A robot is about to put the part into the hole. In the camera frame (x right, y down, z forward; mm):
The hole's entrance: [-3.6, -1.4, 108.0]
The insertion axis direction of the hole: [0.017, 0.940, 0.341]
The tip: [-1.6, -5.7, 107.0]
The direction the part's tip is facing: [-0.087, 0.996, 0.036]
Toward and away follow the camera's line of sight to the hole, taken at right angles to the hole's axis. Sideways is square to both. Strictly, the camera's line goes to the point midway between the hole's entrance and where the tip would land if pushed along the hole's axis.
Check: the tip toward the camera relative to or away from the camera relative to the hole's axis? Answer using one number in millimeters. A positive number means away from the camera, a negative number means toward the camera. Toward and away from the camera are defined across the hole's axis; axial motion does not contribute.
0
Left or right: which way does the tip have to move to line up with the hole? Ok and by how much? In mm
left, 2 mm
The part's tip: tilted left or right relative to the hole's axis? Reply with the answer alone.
left
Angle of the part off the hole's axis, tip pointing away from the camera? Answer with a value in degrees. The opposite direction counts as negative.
-18
